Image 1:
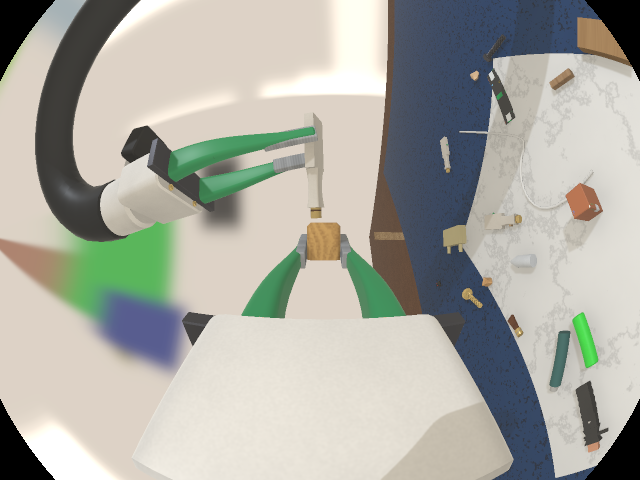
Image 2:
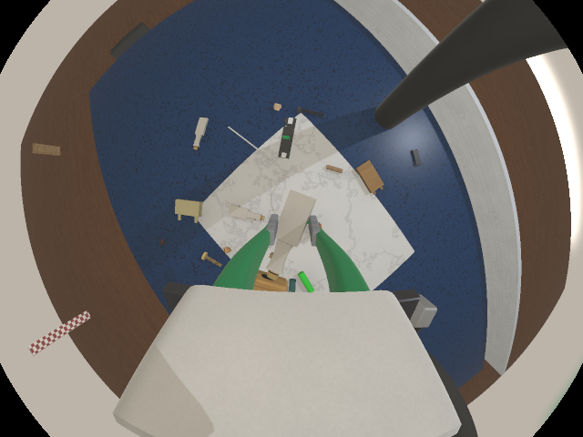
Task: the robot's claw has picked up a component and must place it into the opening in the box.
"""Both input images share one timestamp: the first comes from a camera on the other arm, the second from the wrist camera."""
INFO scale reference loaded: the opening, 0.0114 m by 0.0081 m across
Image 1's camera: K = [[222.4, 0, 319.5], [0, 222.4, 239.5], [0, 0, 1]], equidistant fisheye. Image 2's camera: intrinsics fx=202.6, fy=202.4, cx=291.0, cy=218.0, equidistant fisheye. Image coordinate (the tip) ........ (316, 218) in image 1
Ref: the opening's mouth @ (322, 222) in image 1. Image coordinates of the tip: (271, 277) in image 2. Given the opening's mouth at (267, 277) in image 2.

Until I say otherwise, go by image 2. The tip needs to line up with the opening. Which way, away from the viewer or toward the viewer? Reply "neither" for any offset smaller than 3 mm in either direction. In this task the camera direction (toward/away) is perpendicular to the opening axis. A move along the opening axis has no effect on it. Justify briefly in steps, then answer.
Image 2: tip at (271, 277), opening at (267, 277)
Image 1: tip at (316, 218), opening at (322, 222)
Let g be the gap along the axis, d the offset away from image 2's camera, and s the offset to the right in image 2
s ≈ 3.4 mm
In image 2 it looks 0.9 mm out along the axis: 0.91 g + 0.42 d = 0.9
In image 1 it looks -4.7 mm across the axis (right is positive): 1.0 d - 0.05 s = -4.7
Solving: g = 3.1 mm, d = -4.5 mm
Answer: away

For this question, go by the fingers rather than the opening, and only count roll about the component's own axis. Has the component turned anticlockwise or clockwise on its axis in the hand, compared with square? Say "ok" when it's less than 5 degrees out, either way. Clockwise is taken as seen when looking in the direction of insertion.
clockwise

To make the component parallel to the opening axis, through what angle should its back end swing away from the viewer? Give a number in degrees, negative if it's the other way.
1

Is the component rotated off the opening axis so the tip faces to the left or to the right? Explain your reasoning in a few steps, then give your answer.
Tip at (271, 277)
50 mm back along its center line: (292, 224)
If it were straight, that would be at (290, 223)
The difference has a component of 2.0 px to the right
At about 1.24 px/mm, that's 2.0 / 1.24 = 1.6 mm
Its back end leans asin(1.6 / 50) = 2° that way, so its tip points to the left
Answer: left
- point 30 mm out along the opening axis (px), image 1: (322, 181)
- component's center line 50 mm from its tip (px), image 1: (314, 149)
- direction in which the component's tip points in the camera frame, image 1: [0.03, 0.99, 0.11]
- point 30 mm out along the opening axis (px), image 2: (278, 246)
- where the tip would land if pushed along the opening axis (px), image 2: (270, 280)
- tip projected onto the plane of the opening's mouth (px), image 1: (316, 222)

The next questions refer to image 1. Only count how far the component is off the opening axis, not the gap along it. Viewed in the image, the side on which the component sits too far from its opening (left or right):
Left

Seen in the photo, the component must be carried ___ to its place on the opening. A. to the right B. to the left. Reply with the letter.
A

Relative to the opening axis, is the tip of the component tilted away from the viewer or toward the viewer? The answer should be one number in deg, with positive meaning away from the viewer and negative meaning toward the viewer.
2
